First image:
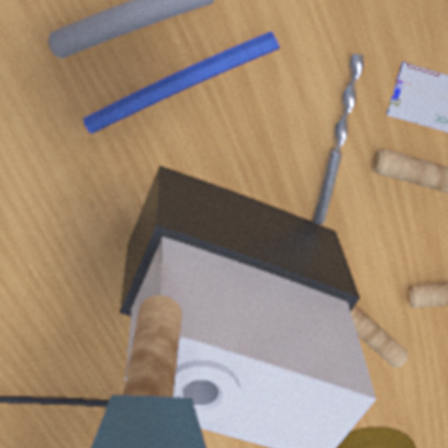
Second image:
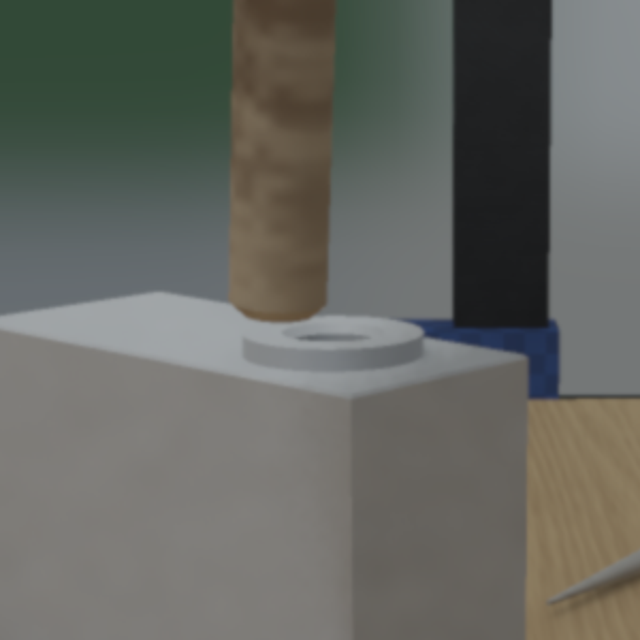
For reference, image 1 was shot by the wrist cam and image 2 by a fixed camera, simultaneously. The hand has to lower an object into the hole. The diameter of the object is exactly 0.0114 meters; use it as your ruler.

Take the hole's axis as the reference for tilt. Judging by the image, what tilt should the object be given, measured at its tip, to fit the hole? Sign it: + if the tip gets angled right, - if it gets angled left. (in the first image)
-3°
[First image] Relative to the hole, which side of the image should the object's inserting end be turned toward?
Left
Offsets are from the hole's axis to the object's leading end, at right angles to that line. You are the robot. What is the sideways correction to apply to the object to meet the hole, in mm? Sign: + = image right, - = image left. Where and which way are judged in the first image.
+11.4 mm
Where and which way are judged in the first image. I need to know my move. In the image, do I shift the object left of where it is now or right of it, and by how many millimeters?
Right of it, 11.4 mm
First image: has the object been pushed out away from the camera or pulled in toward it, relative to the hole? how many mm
pulled in toward the camera, 42.0 mm
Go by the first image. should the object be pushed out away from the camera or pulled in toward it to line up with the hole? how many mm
pushed out away from the camera, 42.0 mm
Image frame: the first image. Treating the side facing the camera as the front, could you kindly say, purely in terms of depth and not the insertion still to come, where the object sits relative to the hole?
In front of it
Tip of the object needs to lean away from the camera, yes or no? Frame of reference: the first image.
No
